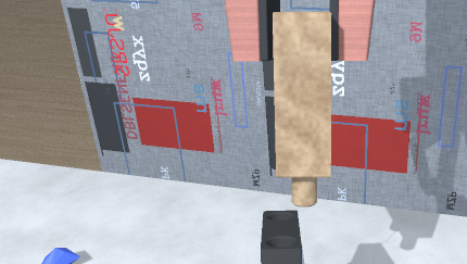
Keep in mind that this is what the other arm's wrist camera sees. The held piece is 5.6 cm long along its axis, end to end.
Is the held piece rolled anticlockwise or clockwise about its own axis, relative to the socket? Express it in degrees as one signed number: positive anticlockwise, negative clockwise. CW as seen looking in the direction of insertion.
-4
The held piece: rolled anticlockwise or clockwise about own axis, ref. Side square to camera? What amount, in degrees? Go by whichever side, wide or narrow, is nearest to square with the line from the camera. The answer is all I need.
Clockwise, 1°
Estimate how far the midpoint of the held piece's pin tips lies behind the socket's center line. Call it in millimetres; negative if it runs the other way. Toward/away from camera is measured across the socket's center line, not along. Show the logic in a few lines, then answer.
Tip at (305, 192), socket at (280, 227)
Gap along the axis ≈ 12.1 mm
Pushed straight in, it lands at (305, 227)
Its miss has a component of 0.3 px away from the viewer
Scale that way ≈ 1.02 px/mm
Offset = 0.3 / 1.02 = 0.3 mm
Answer: 0.3
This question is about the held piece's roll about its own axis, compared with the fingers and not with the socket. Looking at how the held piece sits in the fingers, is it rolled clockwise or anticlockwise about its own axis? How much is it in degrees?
Anticlockwise, 7°
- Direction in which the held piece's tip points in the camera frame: [0.01, 0.97, 0.26]
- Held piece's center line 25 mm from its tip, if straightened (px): (304, 116)
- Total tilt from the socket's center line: 0°
